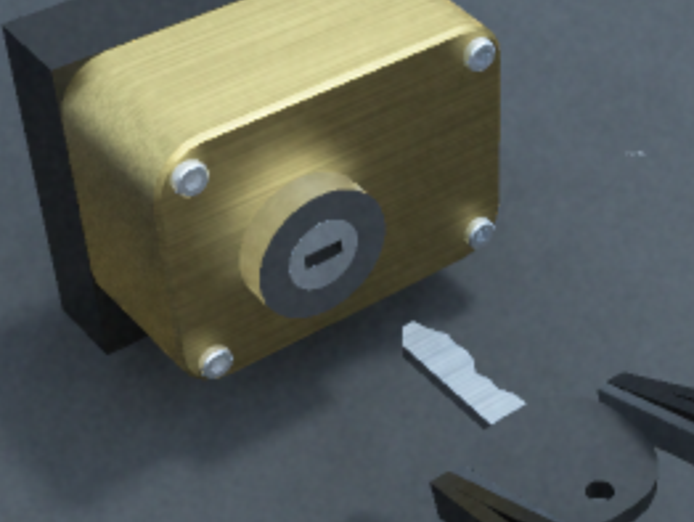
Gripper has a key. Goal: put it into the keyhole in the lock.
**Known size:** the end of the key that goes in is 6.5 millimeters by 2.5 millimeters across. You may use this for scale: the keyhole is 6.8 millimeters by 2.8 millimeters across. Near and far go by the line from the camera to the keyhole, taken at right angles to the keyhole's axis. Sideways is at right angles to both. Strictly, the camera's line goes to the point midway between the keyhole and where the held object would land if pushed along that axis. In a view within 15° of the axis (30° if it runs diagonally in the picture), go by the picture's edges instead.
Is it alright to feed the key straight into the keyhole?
Yes. It's lined up and straight, so push it straight in.
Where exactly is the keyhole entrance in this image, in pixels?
x=323, y=254
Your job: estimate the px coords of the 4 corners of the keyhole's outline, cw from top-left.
x=304, y=256, x=341, y=239, x=342, y=252, x=305, y=270
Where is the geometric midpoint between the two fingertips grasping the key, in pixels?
x=533, y=442
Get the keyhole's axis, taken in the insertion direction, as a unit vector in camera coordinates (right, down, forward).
[-0.68, -0.56, 0.48]
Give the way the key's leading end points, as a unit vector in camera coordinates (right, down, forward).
[-0.68, -0.55, 0.48]
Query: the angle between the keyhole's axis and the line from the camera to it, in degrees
49.7°
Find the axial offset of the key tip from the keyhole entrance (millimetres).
22 mm
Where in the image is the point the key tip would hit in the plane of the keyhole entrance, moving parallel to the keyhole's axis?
x=323, y=254
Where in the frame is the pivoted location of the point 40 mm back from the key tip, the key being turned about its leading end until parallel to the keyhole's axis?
x=583, y=487
